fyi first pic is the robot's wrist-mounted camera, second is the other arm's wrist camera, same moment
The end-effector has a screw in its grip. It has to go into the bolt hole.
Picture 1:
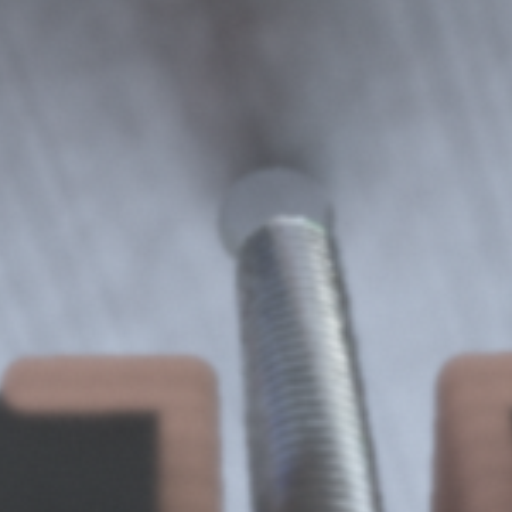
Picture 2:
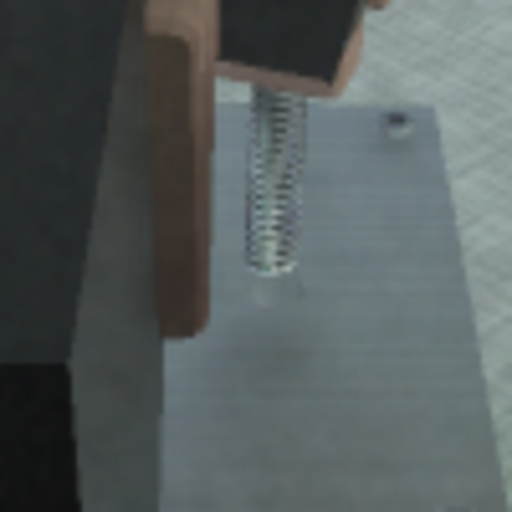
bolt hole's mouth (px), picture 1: [275, 222]
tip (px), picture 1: [289, 264]
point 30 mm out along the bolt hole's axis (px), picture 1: [299, 480]
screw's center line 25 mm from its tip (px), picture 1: [314, 488]
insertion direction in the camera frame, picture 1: [0.02, -0.50, 0.87]
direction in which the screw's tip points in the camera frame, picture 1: [0.01, -0.50, 0.86]
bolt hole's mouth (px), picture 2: [275, 290]
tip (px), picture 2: [270, 260]
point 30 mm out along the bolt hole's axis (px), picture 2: [290, 57]
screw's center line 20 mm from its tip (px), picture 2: [278, 106]
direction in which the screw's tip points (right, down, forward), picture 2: [-0.02, 0.89, 0.45]
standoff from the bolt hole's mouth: 0.43 cm
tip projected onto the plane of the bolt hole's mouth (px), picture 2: [268, 291]
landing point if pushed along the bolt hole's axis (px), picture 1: [286, 233]
